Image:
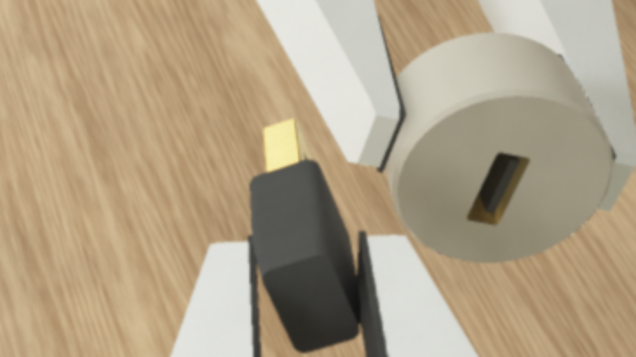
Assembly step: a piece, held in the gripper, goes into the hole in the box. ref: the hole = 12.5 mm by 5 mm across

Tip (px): (294, 159)
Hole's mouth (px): (497, 189)
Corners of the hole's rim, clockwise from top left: (497, 151), (531, 158), (497, 226), (465, 219)
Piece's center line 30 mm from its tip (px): (311, 305)
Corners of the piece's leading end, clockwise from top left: (262, 128), (294, 117), (325, 189), (293, 199)
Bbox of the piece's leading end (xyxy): [262, 117, 325, 199]
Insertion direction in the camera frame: [0.00, -0.55, 0.84]
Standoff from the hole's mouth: 6.0 mm
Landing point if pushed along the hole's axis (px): (291, 133)
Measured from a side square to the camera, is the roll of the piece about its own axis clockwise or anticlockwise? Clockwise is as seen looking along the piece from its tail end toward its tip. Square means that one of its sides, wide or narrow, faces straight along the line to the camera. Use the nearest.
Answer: Anticlockwise
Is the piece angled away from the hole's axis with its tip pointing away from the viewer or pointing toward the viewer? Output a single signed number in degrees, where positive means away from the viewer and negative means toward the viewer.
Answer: +4.4
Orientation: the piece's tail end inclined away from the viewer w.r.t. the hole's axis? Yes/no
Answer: No
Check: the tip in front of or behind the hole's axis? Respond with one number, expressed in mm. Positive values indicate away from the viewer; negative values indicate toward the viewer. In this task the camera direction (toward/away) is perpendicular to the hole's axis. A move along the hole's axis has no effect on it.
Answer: -17.9
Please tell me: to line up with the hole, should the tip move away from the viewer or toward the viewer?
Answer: Away
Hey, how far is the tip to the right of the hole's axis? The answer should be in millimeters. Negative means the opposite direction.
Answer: -25.7
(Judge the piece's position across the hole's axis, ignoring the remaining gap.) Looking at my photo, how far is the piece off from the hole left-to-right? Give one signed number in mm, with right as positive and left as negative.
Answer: -25.7 mm
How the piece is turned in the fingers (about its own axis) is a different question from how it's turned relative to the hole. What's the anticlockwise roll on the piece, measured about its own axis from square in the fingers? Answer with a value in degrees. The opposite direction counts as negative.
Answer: +18.6
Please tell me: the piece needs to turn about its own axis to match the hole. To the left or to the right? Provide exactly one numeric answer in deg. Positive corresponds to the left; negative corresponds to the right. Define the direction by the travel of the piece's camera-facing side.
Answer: -35.4
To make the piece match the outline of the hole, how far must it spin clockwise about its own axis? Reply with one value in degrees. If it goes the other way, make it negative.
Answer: +35.4
